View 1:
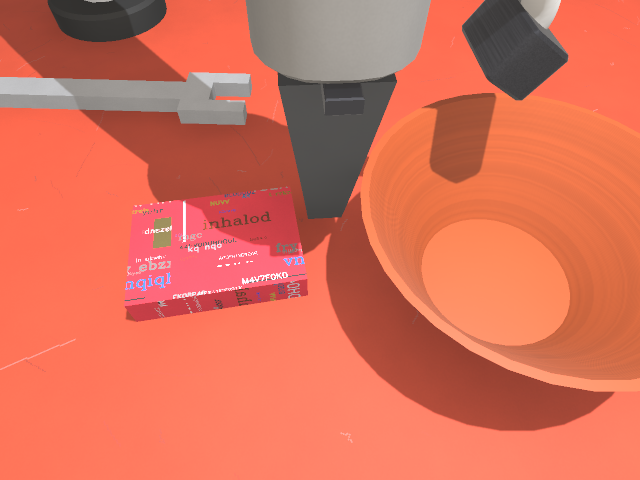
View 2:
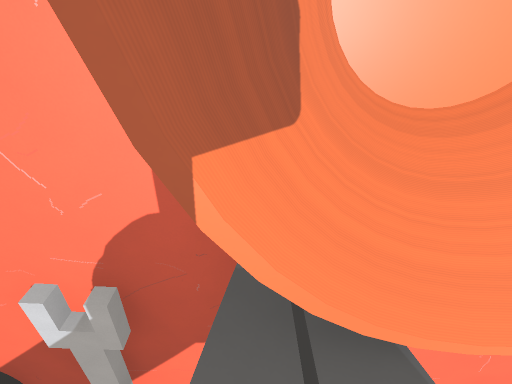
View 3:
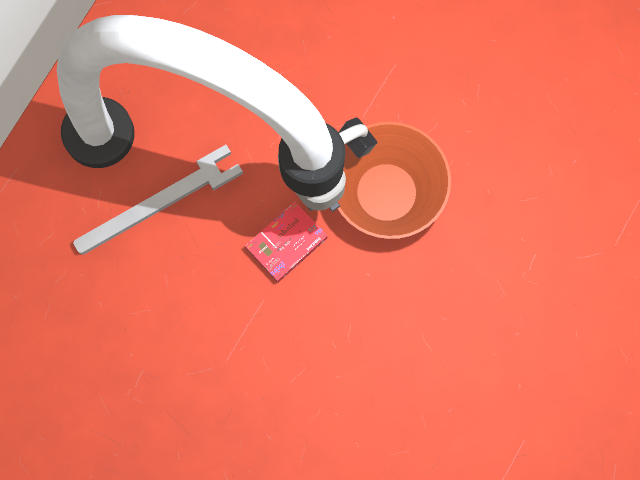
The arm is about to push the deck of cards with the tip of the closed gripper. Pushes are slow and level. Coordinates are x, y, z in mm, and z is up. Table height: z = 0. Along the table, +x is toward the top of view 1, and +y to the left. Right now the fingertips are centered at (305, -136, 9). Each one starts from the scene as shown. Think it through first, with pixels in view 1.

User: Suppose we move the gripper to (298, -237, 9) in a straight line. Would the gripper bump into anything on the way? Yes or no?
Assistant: Path of the gripper's tip: (323, 208) to (509, 218)
Height above the table: 9 mm to 9 mm
After 3 mm, a finger hits the bowl at (367, 169).
Answer: Yes

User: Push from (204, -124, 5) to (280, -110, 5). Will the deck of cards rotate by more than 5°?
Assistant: Center of mass: (218, 249)
Path: (295, 397) to (274, 249)
Looking along the push, its line passes 28 mm right of the center of mass.
Pushing on the right turns it counterclockwise.
Answer: Yes
